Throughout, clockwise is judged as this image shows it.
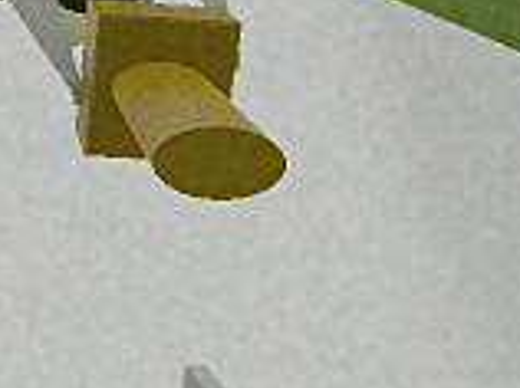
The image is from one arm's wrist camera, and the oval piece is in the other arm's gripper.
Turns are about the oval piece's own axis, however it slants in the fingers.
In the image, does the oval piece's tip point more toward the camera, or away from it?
toward

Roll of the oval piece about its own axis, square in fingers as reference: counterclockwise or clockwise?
clockwise
